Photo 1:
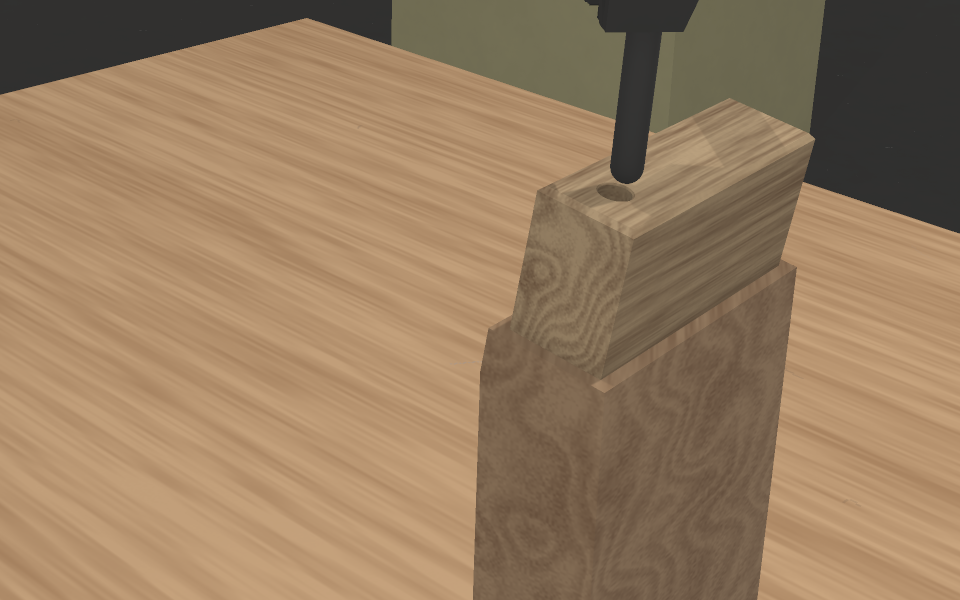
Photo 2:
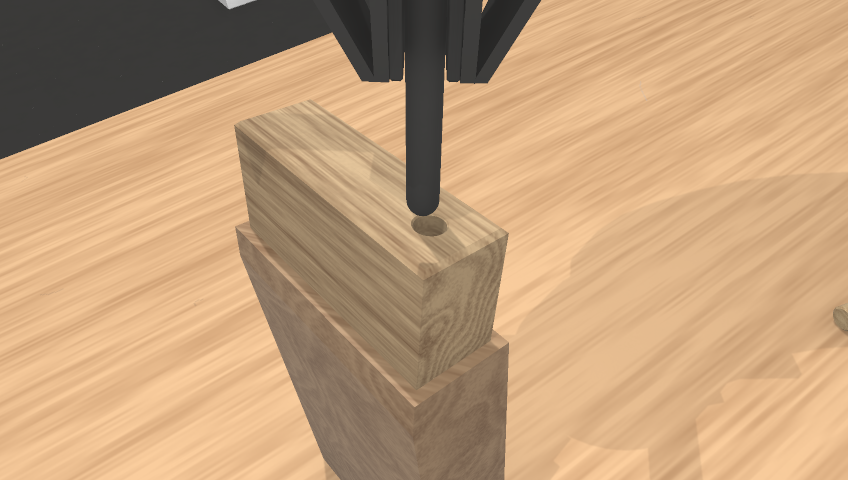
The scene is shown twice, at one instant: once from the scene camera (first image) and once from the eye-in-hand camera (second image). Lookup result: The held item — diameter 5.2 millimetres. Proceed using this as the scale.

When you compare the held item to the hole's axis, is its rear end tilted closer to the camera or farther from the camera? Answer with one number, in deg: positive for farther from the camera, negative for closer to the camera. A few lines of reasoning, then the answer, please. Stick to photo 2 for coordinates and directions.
Leading end at (422, 211)
30 mm back along its center line: (425, 29)
If it were straight, that would be at (433, 21)
The difference has a component of 7.2 px closer to the camera
At about 2.9 px/mm, that's 7.2 / 2.9 = 2.5 mm
Its rear end leans asin(2.5 / 30) = 5° that way, so its leading end points farther from the camera
Answer: -5
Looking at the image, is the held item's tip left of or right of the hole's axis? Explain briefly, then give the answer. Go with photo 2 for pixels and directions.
Leading end at (422, 211), hole at (430, 224)
Gap along the axis ≈ 1.2 mm
Pushed straight in, it lands at (422, 217)
Its miss has a component of 8.1 px left
Scale that way ≈ 6.35 px/mm
Offset = 8.1 / 6.35 = 1.3 mm
Answer: Left
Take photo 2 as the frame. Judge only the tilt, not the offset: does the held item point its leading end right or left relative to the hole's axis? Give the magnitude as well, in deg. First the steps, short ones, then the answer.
Leading end at (422, 211)
30 mm back along its center line: (425, 29)
If it were straight, that would be at (433, 21)
The difference has a component of 7.5 px left
At about 7.96 px/mm, that's 7.5 / 7.96 = 0.9 mm
Its rear end leans asin(0.9 / 30) = 2° that way, so its leading end points right
Answer: Right, 2 deg
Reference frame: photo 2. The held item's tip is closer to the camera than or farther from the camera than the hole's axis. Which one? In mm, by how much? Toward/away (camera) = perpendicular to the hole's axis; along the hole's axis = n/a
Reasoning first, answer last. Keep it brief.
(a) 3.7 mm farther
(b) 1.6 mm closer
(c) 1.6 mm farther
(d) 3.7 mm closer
Photo 2: leading end at (422, 211), hole at (430, 224)
Photo 1: leading end at (625, 181), hole at (615, 191)
Let g be the gap along the axis, d the offset away from photo 2's camera, and s the offset to the right in photo 2
s ≈ -1.3 mm
In photo 2 it looks 1.9 mm out along the axis: 0.79 g + 0.61 d = 1.9
In photo 1 it looks 1.1 mm across the axis (right is positive): 0.95 d + 0.31 s = 1.1
Solving: g = 1.2 mm, d = 1.6 mm
Answer: c
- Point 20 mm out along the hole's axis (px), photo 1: (642, 71)
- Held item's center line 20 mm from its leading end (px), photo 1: (640, 59)
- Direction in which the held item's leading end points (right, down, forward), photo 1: [-0.07, 0.86, 0.51]
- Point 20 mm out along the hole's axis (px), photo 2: (438, 108)
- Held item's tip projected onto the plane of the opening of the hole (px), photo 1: (623, 188)
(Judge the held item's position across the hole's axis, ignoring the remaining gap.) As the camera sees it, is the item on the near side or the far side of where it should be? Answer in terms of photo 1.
the far side
